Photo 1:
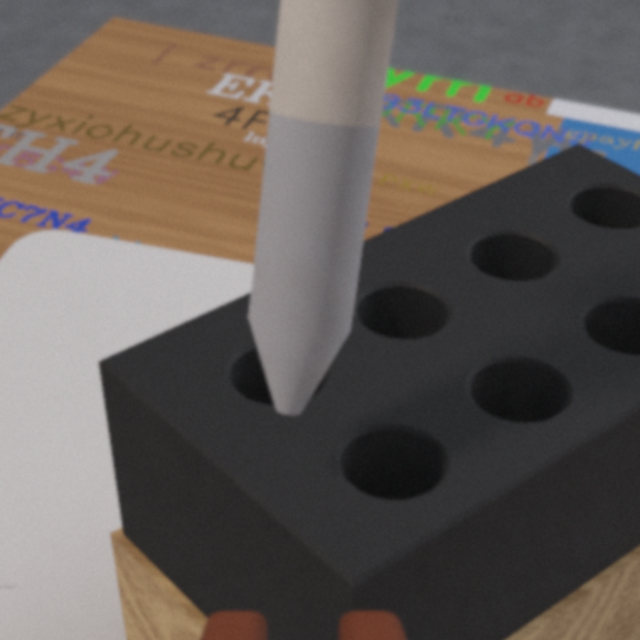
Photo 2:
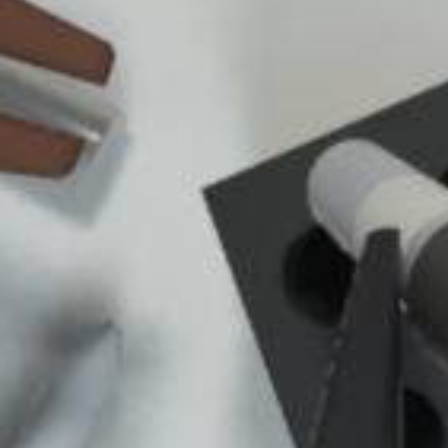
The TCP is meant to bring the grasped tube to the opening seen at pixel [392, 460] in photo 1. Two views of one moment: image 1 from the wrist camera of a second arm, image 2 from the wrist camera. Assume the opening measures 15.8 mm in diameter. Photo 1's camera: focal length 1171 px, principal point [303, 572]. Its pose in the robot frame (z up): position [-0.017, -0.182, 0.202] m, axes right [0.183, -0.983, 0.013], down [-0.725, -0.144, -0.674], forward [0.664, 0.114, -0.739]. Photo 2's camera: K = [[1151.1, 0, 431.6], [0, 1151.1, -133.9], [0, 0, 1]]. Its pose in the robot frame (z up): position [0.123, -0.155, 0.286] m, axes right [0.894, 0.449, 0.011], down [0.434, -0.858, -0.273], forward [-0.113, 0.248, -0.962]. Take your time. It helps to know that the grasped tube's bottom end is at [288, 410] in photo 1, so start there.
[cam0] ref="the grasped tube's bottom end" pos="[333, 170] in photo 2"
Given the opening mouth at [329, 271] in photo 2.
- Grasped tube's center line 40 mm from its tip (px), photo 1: [326, 108]
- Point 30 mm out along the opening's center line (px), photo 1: [408, 290]
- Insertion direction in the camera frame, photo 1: [-0.01, 0.67, 0.74]
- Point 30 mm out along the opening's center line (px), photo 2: [313, 285]
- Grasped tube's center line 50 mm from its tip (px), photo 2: [435, 253]
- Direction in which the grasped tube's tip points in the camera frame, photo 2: [-0.32, 0.05, 0.94]
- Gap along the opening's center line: 12 mm
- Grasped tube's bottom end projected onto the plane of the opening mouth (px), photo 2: [338, 171]
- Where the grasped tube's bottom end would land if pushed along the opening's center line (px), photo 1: [288, 475]
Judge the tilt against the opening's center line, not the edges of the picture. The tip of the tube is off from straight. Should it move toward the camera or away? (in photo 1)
away
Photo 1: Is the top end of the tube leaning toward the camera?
No
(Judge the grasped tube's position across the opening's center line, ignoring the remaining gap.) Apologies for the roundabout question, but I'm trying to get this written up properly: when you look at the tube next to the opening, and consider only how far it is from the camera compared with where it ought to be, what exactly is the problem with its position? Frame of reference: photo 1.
It's too close to the camera
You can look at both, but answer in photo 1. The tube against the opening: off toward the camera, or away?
toward the camera
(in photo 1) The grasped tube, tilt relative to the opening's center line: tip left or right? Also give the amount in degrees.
Left, 5.2°
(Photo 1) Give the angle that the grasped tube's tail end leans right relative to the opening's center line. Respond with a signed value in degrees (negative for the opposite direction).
+5.2
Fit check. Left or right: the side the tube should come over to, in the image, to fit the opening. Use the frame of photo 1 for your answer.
Right
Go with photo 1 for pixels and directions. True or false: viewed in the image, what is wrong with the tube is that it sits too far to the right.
False
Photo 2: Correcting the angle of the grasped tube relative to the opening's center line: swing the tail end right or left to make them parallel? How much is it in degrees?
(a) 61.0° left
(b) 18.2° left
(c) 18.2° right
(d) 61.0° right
b
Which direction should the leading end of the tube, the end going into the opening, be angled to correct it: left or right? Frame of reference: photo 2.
right
